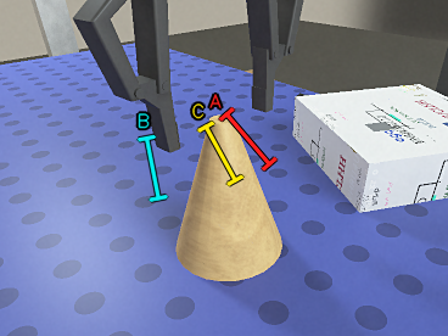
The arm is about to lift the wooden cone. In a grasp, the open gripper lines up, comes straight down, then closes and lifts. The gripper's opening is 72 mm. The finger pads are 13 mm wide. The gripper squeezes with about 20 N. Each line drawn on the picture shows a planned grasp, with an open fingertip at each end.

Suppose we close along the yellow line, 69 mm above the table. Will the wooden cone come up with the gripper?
Yes.
